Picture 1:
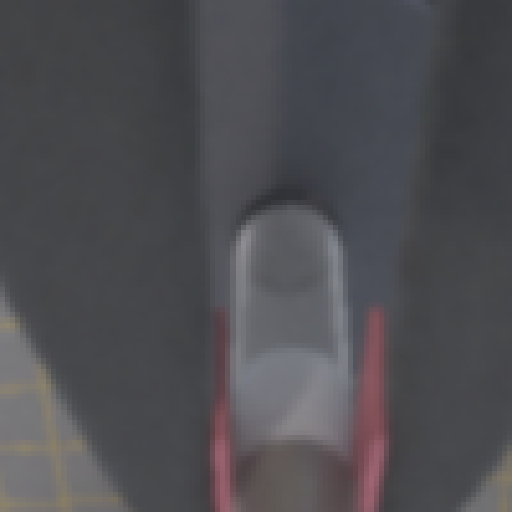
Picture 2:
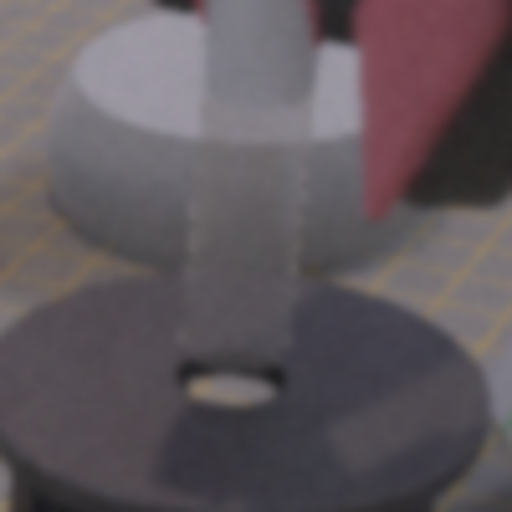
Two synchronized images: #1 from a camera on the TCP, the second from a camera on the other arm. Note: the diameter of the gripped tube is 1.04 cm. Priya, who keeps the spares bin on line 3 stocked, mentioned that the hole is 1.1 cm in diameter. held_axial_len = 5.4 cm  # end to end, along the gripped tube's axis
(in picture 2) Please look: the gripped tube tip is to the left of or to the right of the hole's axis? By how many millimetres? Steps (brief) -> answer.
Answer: Tip at (234,349), hole at (230,377)
Gap along the axis ≈ 2.9 mm
Pushed straight in, it lands at (231,375)
Its miss has a component of 1.2 px right
Scale that way ≈ 10.16 px/mm
Offset = 1.2 / 10.16 = 0.1 mm
=> right, 0.1 mm

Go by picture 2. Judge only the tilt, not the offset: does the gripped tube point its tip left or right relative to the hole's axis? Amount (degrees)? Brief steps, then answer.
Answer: Tip at (234,349)
30 mm back along its center line: (261,56)
If it were straight, that would be at (261,56)
The difference has a component of 0.0 px right
At about 11.02 px/mm, that's 0.0 / 11.02 = 0.0 mm
Its rear end leans asin(0.0 / 30) = 0° that way
=> 0°

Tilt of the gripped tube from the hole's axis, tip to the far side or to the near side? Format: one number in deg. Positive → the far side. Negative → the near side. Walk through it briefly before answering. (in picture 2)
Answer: If it were straight, the gripped tube would be seen about 62° from end-on
It's seen about 62° from end-on
Its rear end leans 62 - 62 = 0°
=> 0
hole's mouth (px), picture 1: (287,242)
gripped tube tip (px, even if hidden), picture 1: (287,253)
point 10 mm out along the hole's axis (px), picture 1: (288,292)
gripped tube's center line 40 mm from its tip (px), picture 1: (294,489)
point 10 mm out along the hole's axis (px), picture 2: (239,285)
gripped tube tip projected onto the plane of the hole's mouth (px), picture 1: (287,239)

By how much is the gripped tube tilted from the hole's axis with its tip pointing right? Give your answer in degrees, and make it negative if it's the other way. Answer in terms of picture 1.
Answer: 0
